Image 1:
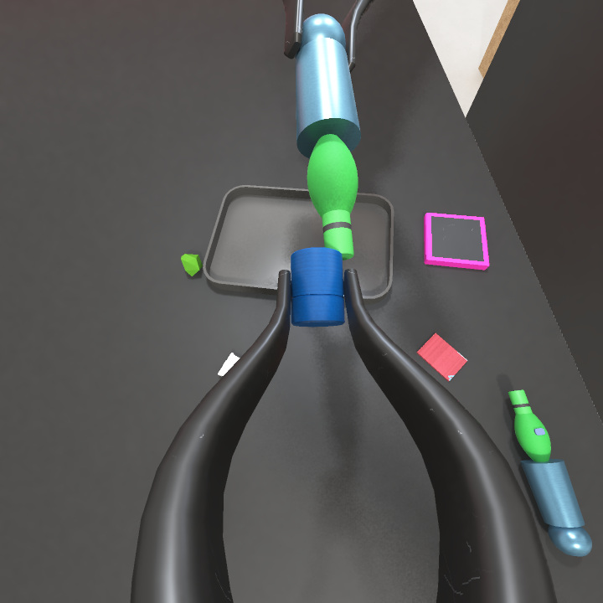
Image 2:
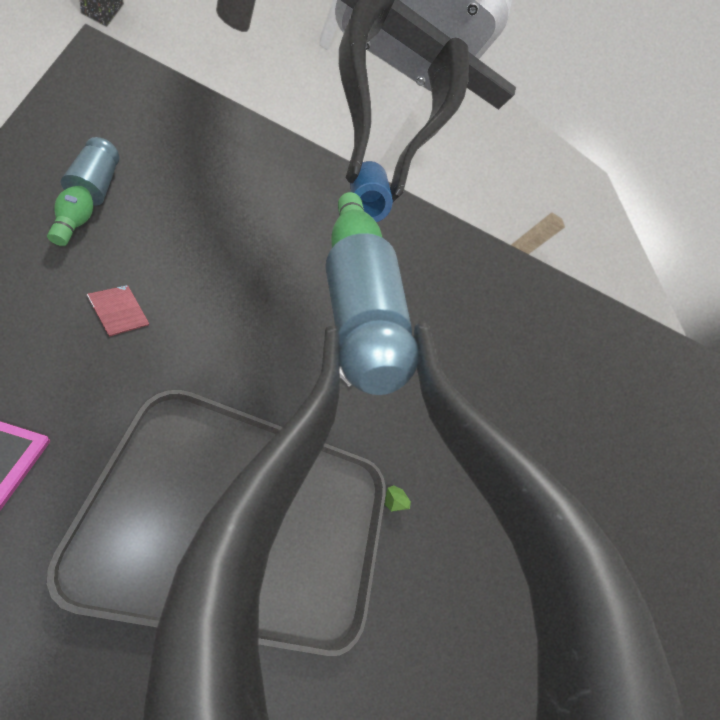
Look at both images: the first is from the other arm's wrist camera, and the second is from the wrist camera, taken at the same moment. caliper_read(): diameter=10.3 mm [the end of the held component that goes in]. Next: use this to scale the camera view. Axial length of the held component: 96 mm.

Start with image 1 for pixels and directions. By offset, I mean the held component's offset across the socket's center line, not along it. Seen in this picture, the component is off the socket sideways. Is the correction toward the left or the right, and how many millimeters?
Toward the left, 8.2 mm
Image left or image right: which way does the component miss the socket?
Image right
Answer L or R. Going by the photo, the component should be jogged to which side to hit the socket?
L
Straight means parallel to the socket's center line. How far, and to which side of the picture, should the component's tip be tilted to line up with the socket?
3° to the left
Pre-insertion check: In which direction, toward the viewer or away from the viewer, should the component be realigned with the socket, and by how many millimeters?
Toward the viewer, 4.6 mm
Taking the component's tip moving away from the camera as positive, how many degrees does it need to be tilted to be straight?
-2°
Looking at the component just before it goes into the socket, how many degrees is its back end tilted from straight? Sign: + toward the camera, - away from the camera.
+2°
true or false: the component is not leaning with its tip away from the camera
false
